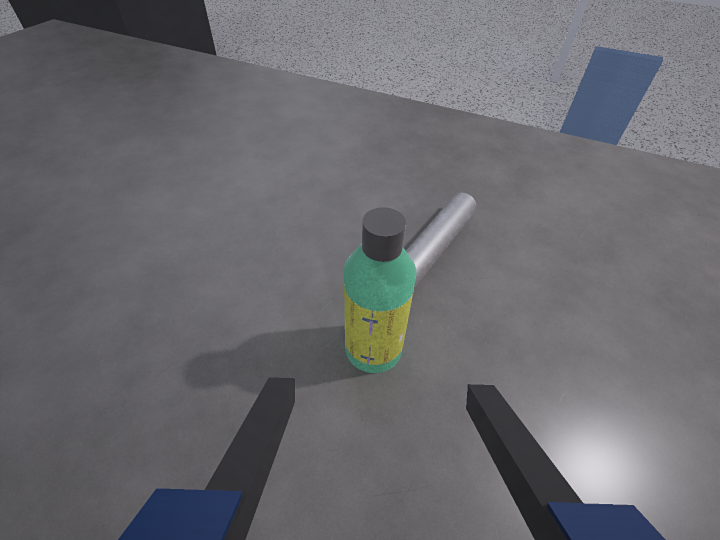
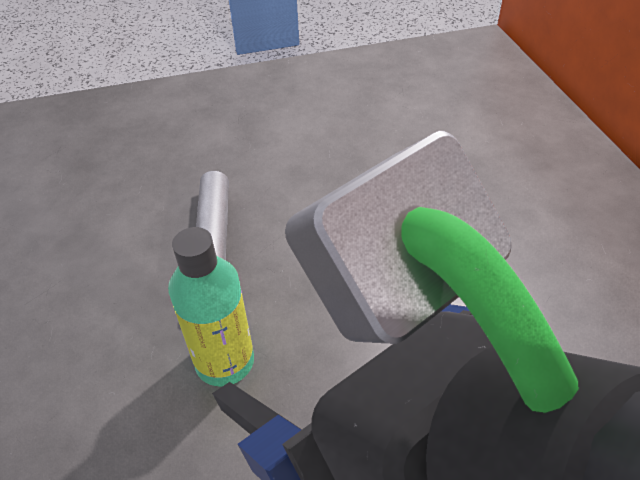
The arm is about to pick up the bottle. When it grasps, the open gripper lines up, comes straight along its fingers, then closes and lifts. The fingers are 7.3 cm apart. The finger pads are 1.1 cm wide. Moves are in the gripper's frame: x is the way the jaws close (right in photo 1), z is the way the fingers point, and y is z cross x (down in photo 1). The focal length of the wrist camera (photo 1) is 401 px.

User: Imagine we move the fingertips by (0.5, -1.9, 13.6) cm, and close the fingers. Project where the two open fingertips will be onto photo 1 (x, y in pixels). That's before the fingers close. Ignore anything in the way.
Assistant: (332, 287) and (428, 290)

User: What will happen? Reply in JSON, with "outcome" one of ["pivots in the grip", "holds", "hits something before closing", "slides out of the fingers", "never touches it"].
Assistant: {"outcome": "holds"}
